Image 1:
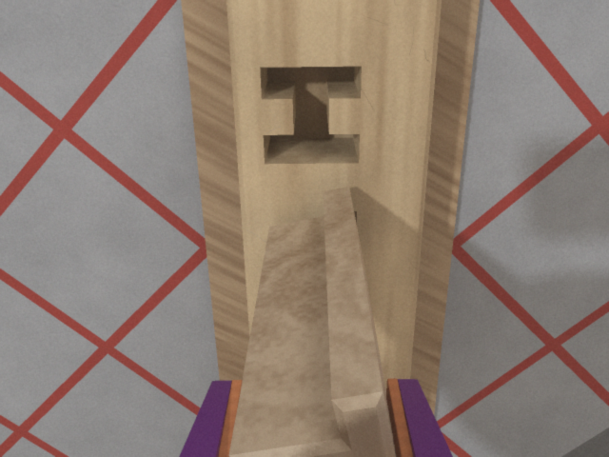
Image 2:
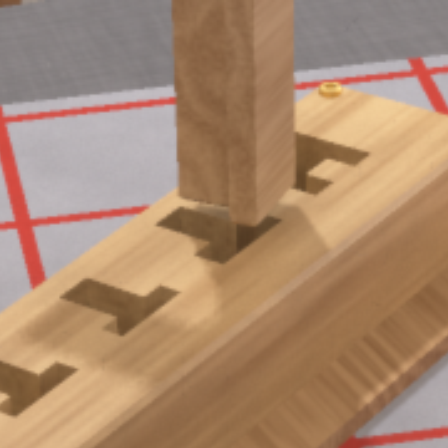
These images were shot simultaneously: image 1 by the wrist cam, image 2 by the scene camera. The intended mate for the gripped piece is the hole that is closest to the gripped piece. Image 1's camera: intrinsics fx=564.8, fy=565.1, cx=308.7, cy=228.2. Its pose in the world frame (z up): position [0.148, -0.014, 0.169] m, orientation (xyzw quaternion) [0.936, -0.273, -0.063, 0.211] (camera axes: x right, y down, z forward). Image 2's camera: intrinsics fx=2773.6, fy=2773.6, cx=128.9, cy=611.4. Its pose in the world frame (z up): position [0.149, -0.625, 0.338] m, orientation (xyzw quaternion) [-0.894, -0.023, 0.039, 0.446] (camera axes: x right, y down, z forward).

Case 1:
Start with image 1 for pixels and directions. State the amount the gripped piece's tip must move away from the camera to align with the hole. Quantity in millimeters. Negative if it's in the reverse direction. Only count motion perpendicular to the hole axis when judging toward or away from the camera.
7.7

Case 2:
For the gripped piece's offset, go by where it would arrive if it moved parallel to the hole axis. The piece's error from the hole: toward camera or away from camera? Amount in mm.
Toward camera, 7.7 mm.

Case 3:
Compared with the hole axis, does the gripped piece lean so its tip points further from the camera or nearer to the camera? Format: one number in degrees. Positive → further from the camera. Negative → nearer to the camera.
1.1

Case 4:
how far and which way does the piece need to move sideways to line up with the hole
0.6 mm left

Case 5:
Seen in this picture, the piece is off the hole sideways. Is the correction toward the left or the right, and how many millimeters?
Toward the left, 0.6 mm

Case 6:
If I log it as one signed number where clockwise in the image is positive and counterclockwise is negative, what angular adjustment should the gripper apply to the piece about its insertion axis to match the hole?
11.2°

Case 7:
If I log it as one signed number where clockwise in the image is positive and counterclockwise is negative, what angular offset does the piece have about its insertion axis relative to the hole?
-11.2°

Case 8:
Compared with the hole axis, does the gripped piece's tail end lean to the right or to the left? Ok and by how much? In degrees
0.3 degrees left
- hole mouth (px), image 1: (312, 251)
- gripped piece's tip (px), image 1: (314, 231)
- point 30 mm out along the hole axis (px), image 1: (312, 313)
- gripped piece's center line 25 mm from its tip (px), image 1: (314, 279)
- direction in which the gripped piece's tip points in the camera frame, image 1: [0.01, -0.41, 0.91]
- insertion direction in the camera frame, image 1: [0.00, -0.43, 0.90]
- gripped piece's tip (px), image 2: (231, 200)
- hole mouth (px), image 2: (210, 228)
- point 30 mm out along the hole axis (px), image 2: (205, 107)
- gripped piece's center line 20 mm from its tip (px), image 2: (229, 119)
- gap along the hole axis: 3.7 mm
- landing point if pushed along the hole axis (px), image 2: (231, 214)
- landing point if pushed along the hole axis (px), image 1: (314, 225)
